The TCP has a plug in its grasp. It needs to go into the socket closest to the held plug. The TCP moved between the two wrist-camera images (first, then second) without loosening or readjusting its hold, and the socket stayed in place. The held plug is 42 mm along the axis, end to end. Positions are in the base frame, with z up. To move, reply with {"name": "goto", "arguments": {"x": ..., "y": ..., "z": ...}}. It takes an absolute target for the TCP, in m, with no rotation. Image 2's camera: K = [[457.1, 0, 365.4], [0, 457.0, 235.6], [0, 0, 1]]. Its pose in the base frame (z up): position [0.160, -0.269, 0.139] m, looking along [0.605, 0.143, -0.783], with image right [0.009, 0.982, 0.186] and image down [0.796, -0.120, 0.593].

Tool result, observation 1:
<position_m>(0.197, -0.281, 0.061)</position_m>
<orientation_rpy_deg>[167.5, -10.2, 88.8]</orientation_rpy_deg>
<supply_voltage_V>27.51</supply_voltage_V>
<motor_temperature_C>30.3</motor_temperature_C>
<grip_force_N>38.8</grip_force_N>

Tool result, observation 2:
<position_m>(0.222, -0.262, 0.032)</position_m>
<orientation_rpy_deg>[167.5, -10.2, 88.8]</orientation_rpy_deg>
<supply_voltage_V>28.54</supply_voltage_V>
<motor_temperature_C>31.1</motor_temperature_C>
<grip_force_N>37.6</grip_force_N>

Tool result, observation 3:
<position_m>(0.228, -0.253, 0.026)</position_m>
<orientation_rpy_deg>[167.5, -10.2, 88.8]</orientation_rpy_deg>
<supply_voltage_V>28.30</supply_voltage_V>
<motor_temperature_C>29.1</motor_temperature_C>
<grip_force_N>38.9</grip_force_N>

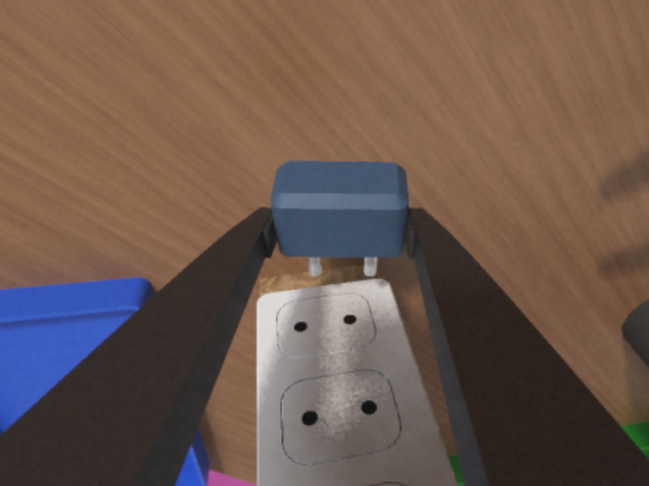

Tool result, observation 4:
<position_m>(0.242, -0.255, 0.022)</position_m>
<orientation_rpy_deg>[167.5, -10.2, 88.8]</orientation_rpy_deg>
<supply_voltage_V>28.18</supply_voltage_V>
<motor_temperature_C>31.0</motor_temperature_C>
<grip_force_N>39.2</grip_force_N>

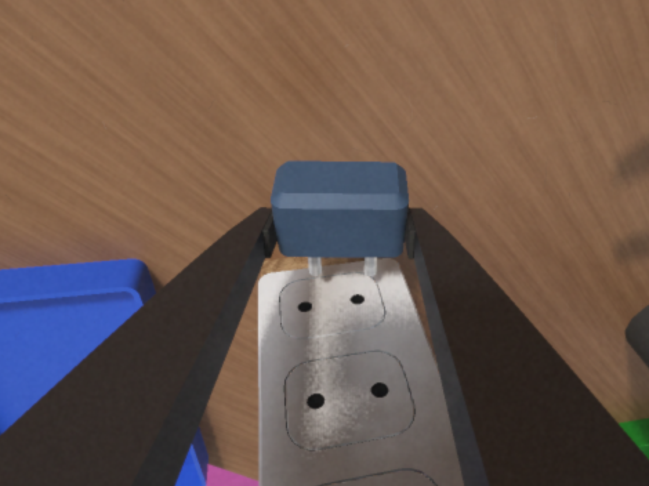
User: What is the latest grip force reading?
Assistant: 39.2 N
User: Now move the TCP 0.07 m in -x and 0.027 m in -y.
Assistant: {"name": "goto", "arguments": {"x": 0.172, "y": -0.282, "z": 0.022}}
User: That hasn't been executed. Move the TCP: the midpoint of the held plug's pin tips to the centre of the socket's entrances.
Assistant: {"name": "goto", "arguments": {"x": 0.255, "y": -0.260, "z": 0.023}}
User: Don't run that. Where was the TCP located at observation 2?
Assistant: (0.222, -0.262, 0.032)
